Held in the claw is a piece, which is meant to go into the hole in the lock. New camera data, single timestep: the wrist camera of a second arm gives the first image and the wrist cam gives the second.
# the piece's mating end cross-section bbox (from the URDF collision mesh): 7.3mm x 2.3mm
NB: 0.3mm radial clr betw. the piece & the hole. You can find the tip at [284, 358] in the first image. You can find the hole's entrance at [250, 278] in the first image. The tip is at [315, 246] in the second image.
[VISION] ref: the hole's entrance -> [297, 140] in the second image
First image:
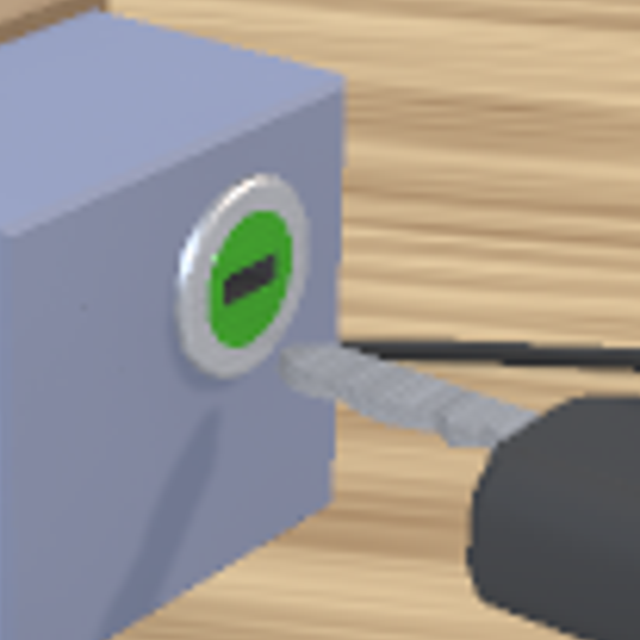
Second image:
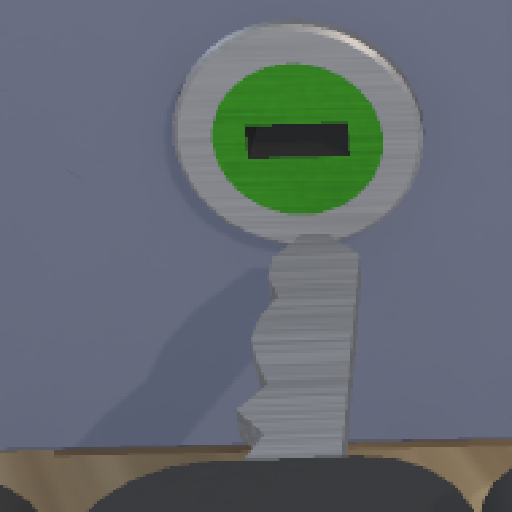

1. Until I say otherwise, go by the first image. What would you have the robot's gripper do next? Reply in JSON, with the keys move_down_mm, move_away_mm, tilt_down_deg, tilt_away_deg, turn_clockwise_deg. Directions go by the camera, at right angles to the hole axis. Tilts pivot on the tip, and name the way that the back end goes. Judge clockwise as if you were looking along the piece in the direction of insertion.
{"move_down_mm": -6.2, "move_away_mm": -4.6, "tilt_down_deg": -1, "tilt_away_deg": -2, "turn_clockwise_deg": 0}
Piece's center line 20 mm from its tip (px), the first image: [465, 420]
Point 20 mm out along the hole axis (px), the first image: [428, 334]
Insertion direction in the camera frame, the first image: [-0.80, -0.25, 0.55]
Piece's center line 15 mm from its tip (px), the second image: [299, 367]
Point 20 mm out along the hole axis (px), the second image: [264, 283]
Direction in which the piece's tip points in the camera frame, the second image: [-0.02, -0.45, 0.89]
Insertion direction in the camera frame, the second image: [0.00, -0.43, 0.91]
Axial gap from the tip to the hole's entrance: 3 mm
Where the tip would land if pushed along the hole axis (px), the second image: [319, 224]
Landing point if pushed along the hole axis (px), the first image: [256, 349]

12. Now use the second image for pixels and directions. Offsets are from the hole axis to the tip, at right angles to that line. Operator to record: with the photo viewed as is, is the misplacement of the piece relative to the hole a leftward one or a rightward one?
Rightward

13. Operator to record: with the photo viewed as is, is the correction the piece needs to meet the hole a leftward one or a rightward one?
Leftward
